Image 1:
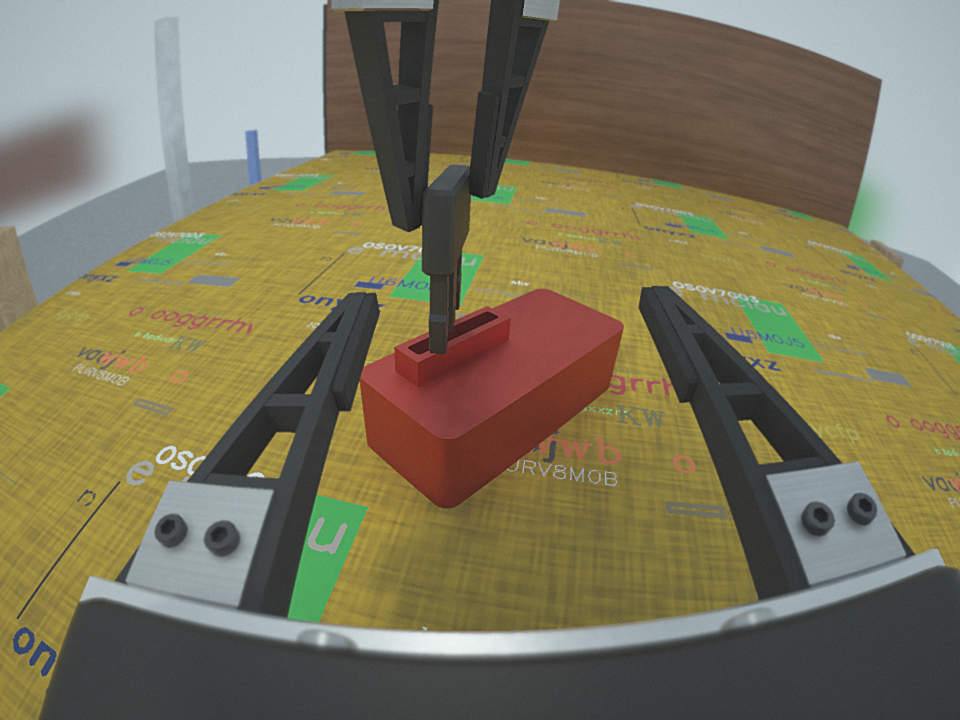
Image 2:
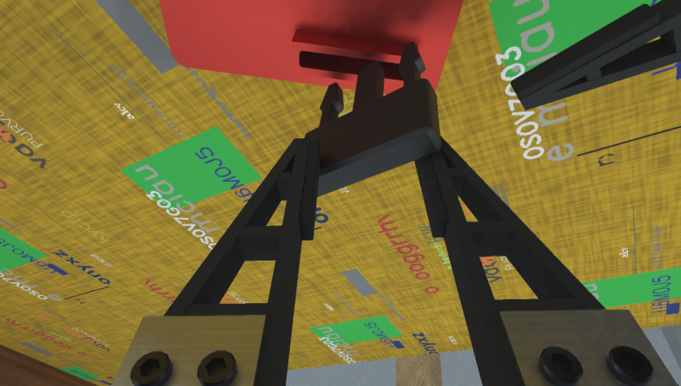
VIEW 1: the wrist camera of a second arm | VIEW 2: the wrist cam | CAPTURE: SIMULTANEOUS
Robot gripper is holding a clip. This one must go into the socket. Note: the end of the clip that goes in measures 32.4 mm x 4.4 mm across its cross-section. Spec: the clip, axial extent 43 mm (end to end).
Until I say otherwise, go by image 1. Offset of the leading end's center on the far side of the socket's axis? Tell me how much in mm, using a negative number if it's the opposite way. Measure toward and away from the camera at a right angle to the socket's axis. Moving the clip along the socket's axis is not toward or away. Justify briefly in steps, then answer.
Image 1: leading end at (445, 327), socket at (455, 331)
Image 2: leading end at (371, 70), socket at (353, 65)
Let g be the gap along the axis, d the offset away from image 1's camera, and s the offset to the right in image 1
s ≈ -3.0 mm
In image 1 it looks 1.1 mm out along the axis: 0.86 g + 0.51 d + 0.01 s = 1.1
In image 2 it looks 5.6 mm across the axis (right is positive): -0.68 d - 0.73 s = 5.6
Solving: g = 4.3 mm, d = -5.0 mm
Final answer: -5.0
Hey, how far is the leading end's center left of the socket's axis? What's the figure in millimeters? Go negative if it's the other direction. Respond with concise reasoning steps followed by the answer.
Leading end at (445, 327), socket at (455, 331)
Gap along the axis ≈ 4.3 mm
Pushed straight in, it lands at (445, 339)
Its miss has a component of 10.1 px left
Scale that way ≈ 3.4 px/mm
Offset = 10.1 / 3.4 = 3.0 mm
Final answer: +3.0
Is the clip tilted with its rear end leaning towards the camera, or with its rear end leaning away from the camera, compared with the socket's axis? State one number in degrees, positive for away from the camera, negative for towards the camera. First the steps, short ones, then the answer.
Leading end at (445, 327)
30 mm back along its center line: (448, 225)
If it were straight, that would be at (448, 226)
The difference has a component of 0.7 px away from the camera
At about 1.19 px/mm, that's 0.7 / 1.19 = 0.6 mm
Its rear end leans asin(0.6 / 30) = 1° that way, so its leading end points towards the camera
Final answer: +1
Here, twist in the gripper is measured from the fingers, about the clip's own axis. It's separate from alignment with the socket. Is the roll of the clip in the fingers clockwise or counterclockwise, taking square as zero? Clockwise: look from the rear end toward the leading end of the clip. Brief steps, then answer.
Across its leading end, its midline runs from (438, 326) to (453, 327)
Square in the fingers, that would run from (440, 324) to (451, 329)
So it's rolled about 31° counterclockwise
Final answer: Counterclockwise
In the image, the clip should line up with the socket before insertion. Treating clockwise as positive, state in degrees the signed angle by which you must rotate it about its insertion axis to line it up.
+38°
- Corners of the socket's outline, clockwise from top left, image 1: (406, 347), (487, 310), (500, 317), (418, 355)
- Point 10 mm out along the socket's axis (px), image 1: (457, 301)
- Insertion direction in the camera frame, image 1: [-0.06, 0.83, 0.55]
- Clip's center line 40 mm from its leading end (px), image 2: (361, 160)
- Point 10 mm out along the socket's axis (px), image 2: (350, 83)
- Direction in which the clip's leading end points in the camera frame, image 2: [0.11, -0.73, 0.68]
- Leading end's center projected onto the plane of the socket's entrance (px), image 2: (372, 63)
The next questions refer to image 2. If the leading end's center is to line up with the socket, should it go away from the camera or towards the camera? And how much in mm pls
Away, 1.4 mm
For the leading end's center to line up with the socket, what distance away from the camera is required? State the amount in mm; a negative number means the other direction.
+1.4
